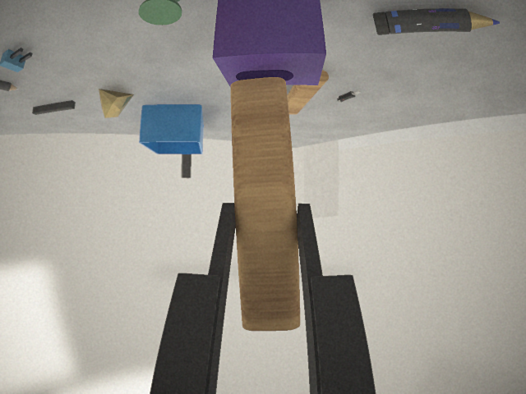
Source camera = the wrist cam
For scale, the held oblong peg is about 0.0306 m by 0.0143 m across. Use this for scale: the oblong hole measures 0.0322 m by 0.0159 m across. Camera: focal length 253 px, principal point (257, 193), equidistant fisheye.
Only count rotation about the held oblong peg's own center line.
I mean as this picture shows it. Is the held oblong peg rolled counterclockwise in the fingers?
yes
